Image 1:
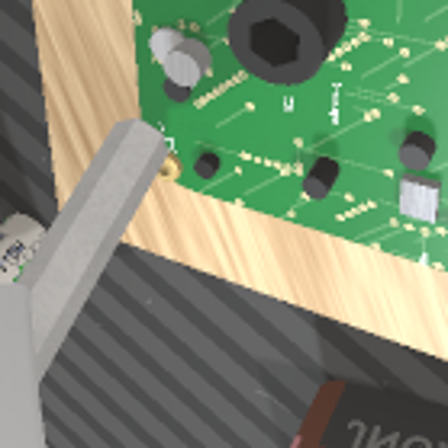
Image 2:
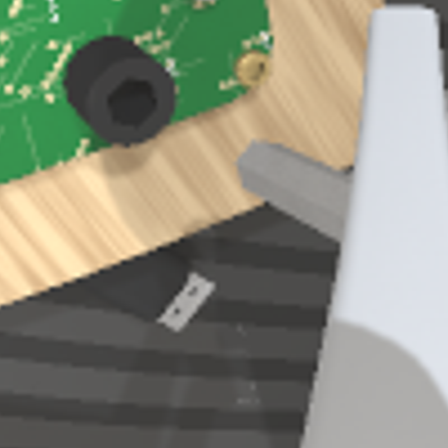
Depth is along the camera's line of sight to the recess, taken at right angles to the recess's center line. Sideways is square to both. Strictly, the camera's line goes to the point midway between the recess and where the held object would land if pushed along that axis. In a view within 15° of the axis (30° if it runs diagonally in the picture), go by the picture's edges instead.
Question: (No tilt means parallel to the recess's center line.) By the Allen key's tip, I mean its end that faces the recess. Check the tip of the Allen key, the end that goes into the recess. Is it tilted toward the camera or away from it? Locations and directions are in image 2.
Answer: Away from it
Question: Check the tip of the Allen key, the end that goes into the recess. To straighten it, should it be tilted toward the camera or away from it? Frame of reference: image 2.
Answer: Toward the camera
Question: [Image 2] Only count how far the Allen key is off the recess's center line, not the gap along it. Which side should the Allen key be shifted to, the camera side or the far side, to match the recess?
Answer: The camera side, 3.5 mm.
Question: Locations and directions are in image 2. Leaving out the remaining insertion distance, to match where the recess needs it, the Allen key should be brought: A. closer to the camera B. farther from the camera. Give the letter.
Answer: A
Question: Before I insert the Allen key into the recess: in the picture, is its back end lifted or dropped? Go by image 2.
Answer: Lifted
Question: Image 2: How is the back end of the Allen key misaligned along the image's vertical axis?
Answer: Tilted up
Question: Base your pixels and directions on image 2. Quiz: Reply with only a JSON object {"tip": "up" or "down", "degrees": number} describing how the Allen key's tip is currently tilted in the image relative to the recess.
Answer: {"tip": "down", "degrees": 5}
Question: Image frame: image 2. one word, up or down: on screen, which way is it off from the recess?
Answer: up
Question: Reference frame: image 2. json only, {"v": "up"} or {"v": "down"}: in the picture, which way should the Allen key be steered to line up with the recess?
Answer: {"v": "down"}
